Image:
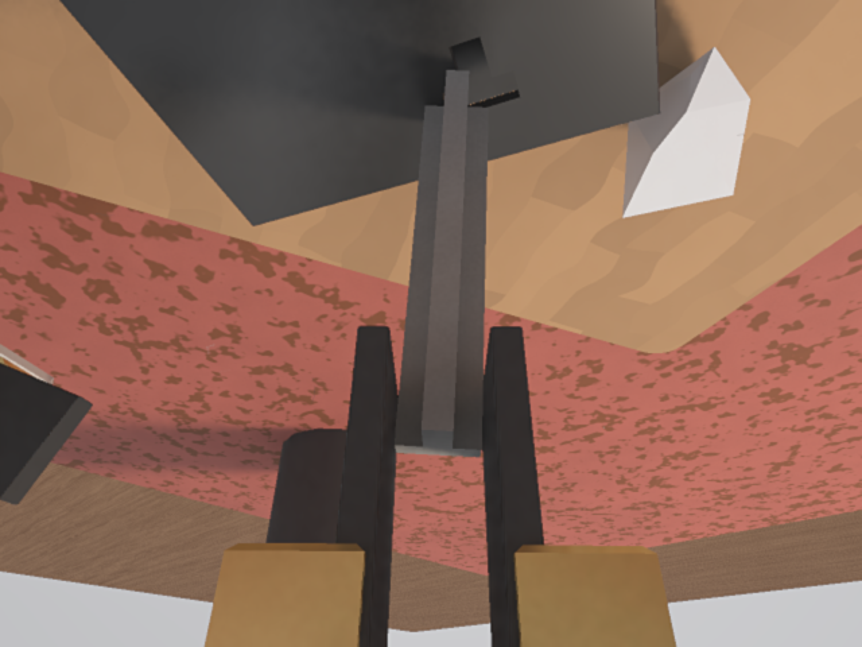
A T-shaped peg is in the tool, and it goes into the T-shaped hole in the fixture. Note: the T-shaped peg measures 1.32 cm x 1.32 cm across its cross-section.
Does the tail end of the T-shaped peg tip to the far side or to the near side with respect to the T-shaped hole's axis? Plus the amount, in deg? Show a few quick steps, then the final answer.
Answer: Tip at (457, 98)
50 mm back along its center line: (444, 313)
If it were straight, that would be at (462, 289)
The difference has a component of 25.3 px to the far side
At about 3.85 px/mm, that's 25.3 / 3.85 = 6.6 mm
Its tail end leans asin(6.6 / 50) = 8° that way, so its tip points to the near side
=> 8 deg to the far side
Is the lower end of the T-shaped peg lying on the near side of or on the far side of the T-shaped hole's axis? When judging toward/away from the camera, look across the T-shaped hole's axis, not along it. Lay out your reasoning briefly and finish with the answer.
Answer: Tip at (457, 98), T-shaped hole at (475, 76)
Gap along the axis ≈ 1.4 mm
Pushed straight in, it lands at (456, 94)
Its miss has a component of 16.1 px to the far side
Scale that way ≈ 4.53 px/mm
Offset = 16.1 / 4.53 = 3.6 mm
=> far side
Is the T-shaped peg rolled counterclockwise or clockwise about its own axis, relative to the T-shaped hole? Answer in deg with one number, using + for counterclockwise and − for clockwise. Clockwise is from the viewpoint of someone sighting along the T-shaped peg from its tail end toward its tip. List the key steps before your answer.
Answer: Across its tip, its midline runs from (424, 97) to (489, 99)
Matched to the T-shaped hole, that would run from (426, 105) to (488, 90)
So it's rolled about 19° clockwise
=> -19
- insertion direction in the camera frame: [0.01, -0.82, 0.58]
